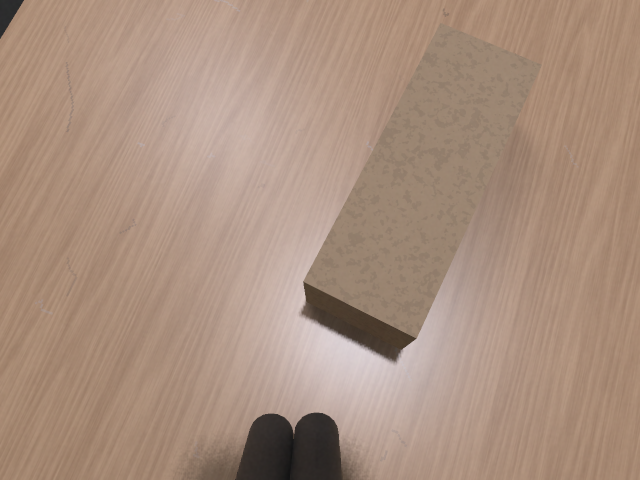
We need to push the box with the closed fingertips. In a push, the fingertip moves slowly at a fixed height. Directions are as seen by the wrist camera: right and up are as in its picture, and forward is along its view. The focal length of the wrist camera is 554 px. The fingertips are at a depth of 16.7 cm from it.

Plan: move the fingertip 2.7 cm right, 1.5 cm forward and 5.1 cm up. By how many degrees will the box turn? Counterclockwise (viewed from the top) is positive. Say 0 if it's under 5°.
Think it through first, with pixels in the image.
The push goes from (294, 448) to (377, 274).
In the image, it goes mostly up.
The center of mass is at (420, 186). Projected to the push's height, it's at (418, 192).
The push's line passes through the center of mass.
Pushing up, through the center of mass, slides it with almost no turn.
Answer: 0

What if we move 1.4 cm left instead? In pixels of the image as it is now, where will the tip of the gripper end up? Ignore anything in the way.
(247, 448)

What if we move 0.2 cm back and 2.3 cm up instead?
(294, 374)

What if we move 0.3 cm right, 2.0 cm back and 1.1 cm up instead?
(302, 436)

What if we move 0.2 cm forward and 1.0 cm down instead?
(294, 478)
